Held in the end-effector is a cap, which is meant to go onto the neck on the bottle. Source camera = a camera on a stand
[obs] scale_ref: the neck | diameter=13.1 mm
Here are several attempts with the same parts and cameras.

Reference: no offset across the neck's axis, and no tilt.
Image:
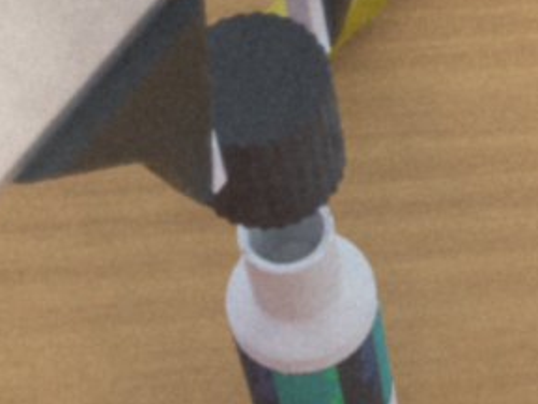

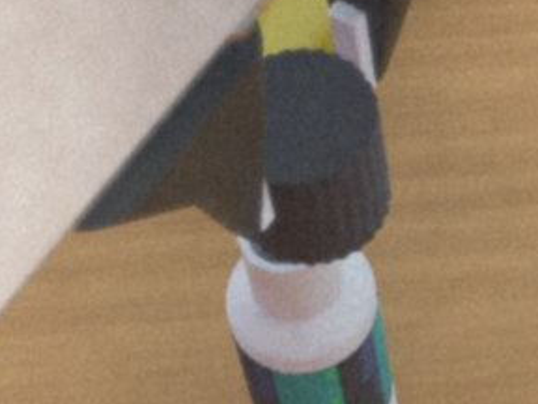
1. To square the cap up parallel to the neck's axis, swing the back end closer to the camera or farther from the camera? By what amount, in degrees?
0°
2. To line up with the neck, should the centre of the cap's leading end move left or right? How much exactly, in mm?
left, 4.7 mm
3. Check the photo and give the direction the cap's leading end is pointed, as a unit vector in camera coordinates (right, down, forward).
[0.03, 0.61, 0.80]
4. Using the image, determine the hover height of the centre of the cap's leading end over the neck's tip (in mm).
14.6 mm

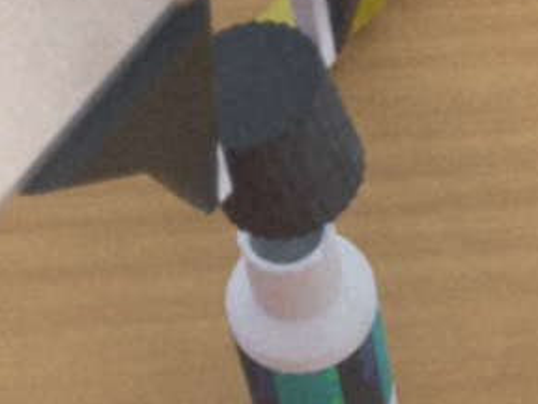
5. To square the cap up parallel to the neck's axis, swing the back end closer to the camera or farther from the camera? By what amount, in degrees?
closer, 6°
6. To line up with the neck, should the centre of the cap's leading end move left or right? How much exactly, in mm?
left, 2.4 mm
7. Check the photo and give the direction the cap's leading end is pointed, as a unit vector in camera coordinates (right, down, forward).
[0.21, 0.64, 0.74]
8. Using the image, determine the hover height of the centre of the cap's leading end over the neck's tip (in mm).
17.2 mm

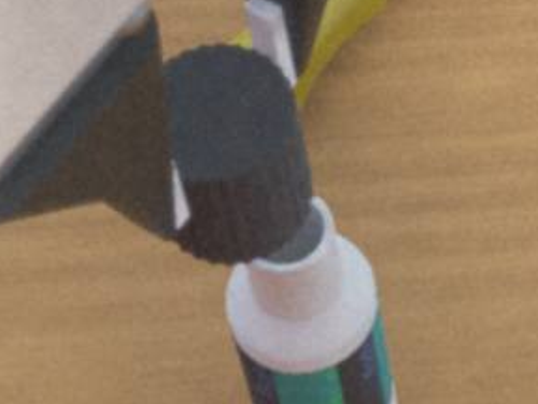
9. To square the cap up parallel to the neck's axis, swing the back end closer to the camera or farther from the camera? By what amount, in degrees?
0°
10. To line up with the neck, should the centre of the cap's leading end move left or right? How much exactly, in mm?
right, 5.2 mm
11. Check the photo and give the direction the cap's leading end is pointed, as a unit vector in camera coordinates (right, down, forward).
[0.04, 0.61, 0.79]
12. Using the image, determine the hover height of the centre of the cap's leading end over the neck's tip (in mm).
19.2 mm

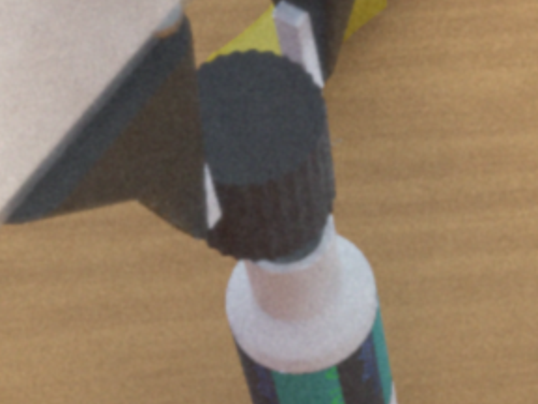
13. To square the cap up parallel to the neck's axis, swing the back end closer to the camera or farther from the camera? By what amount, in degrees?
farther, 2°
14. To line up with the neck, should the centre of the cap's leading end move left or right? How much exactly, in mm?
right, 2.1 mm
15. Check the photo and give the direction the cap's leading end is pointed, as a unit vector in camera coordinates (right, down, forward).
[-0.01, 0.59, 0.81]
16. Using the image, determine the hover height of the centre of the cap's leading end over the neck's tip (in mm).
10.7 mm

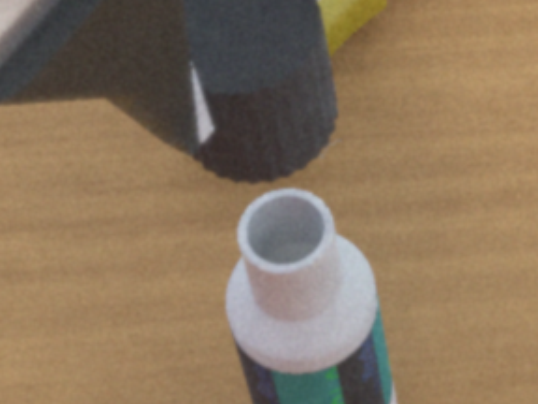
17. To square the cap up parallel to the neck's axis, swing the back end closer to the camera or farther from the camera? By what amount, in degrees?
0°
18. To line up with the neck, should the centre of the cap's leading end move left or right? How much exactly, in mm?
0.0 mm
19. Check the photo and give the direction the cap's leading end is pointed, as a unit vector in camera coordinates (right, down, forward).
[0.03, 0.61, 0.80]
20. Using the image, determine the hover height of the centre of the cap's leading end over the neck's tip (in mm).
29.2 mm

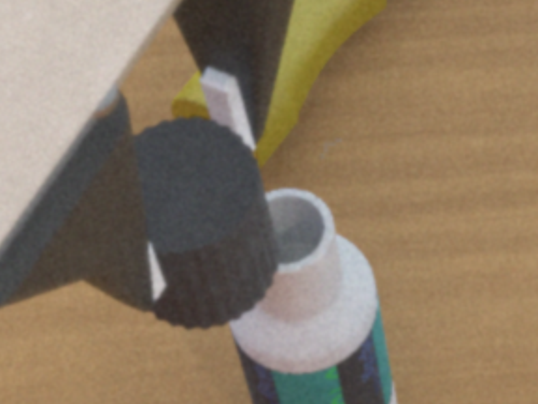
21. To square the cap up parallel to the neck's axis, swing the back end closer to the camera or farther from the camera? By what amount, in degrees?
0°
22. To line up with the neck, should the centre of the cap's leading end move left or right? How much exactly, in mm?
right, 11.5 mm
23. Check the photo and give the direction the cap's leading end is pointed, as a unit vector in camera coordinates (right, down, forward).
[0.04, 0.61, 0.79]
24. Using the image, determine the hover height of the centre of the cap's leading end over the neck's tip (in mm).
4.3 mm

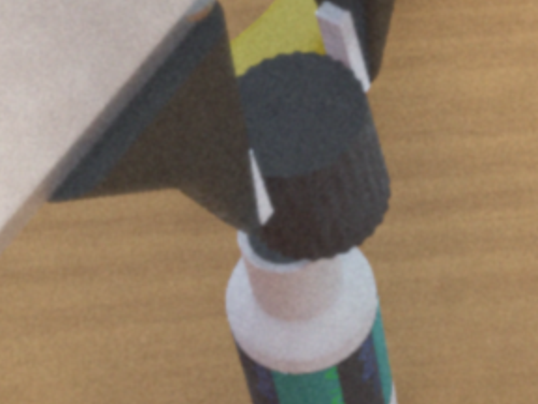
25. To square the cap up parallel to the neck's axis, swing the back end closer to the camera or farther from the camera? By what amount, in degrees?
closer, 4°
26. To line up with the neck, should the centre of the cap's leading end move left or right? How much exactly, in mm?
left, 5.3 mm
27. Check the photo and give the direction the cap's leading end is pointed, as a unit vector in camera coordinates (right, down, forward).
[0.11, 0.64, 0.76]
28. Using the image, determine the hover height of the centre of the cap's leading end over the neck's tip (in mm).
2.9 mm
